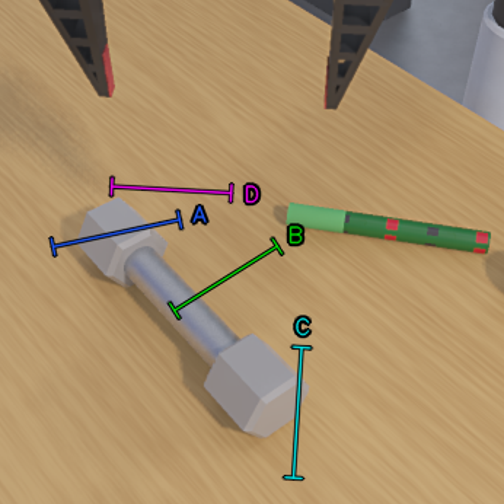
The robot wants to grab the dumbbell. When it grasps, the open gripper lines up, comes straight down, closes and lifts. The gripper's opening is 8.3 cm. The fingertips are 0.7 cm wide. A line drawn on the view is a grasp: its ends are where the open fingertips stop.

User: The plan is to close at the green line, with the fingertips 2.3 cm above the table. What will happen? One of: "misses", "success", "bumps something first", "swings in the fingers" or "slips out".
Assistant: bumps something first
